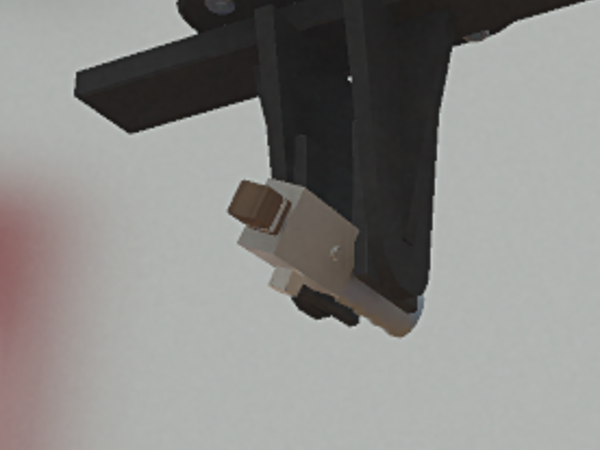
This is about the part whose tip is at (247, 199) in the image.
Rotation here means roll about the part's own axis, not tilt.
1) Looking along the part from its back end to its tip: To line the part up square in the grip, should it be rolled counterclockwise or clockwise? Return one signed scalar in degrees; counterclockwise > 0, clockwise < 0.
-28

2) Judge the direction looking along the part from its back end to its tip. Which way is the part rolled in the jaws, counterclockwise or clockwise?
counterclockwise

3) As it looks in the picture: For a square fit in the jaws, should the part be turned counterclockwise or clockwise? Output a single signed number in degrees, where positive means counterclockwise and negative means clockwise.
28
